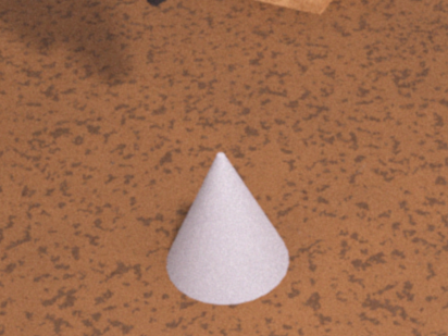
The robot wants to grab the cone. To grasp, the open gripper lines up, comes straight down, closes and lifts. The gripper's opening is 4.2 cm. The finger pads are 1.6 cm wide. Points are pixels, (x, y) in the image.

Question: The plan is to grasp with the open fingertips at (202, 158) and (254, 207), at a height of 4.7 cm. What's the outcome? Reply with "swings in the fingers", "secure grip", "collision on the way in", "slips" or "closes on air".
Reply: secure grip
